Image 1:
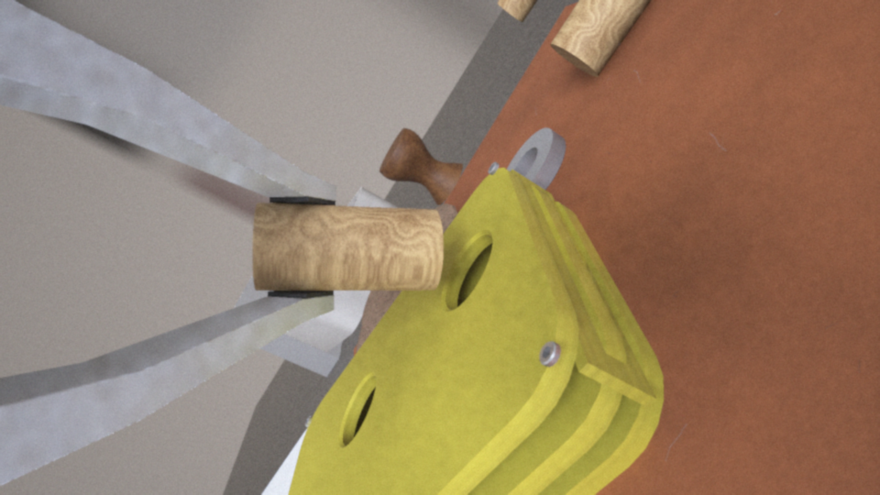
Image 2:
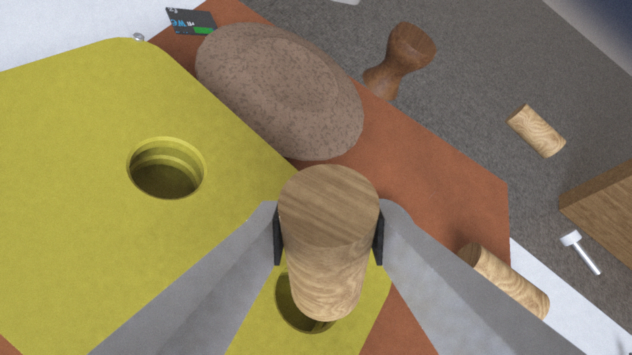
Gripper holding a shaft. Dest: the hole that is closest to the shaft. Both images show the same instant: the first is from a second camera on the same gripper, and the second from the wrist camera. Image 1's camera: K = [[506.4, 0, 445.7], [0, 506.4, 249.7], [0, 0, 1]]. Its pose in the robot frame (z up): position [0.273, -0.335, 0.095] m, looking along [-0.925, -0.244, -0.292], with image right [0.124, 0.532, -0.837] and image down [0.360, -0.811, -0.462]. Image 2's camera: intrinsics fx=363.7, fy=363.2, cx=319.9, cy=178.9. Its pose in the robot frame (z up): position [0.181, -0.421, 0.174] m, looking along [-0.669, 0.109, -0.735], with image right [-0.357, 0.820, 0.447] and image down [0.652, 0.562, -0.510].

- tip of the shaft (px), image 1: x=433, y=249
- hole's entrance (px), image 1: x=465, y=270
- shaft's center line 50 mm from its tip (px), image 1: x=281, y=247
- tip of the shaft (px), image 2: x=326, y=285
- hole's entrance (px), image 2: x=309, y=293
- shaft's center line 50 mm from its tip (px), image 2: x=328, y=216
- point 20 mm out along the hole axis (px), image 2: x=331, y=279
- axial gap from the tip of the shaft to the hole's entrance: 14.2 mm
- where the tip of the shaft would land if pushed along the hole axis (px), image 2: x=310, y=295
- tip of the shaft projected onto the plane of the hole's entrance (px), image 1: x=467, y=268
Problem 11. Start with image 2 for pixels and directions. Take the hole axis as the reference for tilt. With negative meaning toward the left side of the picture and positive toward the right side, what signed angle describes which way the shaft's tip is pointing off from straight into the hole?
+26°
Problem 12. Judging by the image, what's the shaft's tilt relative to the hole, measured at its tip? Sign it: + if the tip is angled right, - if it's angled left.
26°
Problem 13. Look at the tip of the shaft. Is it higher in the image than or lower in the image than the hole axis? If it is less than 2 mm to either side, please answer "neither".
neither
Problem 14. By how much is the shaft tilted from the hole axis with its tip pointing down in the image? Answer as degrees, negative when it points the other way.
4
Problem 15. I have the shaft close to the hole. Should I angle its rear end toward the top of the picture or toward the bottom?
Bottom
